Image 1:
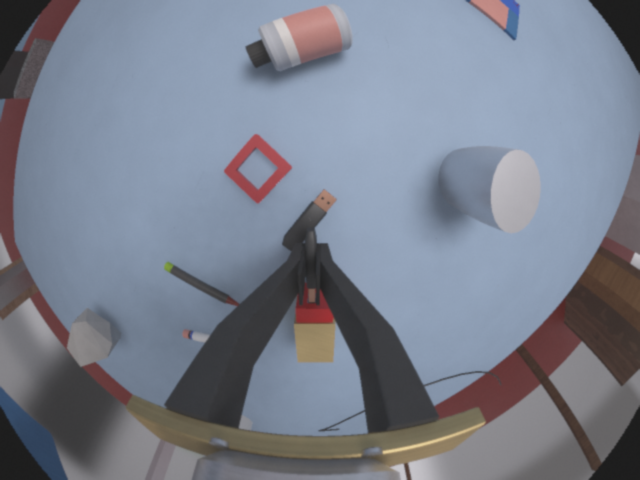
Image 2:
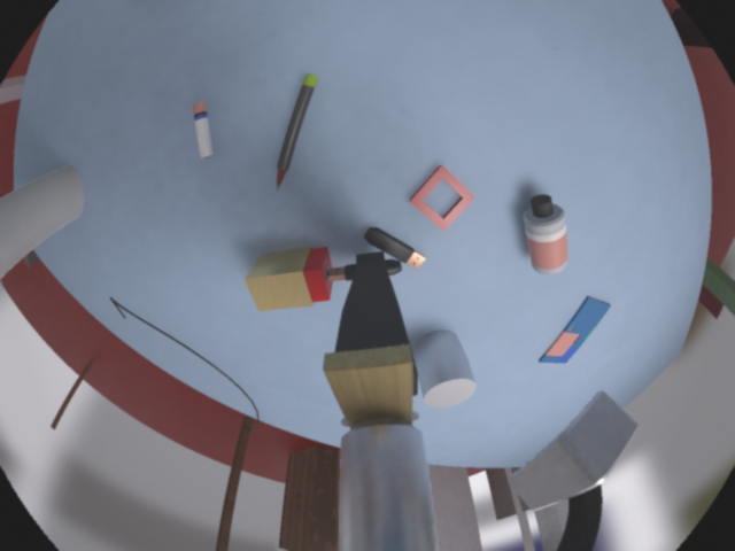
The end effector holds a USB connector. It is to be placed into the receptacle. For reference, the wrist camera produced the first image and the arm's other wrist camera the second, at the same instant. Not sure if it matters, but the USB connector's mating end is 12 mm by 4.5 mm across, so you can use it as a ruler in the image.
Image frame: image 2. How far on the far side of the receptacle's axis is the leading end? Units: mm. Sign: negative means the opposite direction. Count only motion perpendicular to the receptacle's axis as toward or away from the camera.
-1.9
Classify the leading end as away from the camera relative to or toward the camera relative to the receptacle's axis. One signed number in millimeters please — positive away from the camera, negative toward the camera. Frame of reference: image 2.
-1.9
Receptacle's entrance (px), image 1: [312, 297]
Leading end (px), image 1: [312, 297]
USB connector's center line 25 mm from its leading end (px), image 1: [311, 267]
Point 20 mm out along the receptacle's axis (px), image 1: [311, 274]
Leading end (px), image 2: [329, 274]
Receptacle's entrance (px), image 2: [327, 273]
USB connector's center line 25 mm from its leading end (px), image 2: [363, 270]
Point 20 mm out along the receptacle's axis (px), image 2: [353, 269]
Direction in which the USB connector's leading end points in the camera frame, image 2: [-0.99, 0.13, 0.05]
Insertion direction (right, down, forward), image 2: [-0.99, 0.13, 0.05]
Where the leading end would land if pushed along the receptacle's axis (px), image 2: [327, 275]
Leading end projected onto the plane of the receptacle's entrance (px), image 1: [312, 299]
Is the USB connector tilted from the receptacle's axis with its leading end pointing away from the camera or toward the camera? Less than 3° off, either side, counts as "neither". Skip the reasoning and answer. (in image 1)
neither
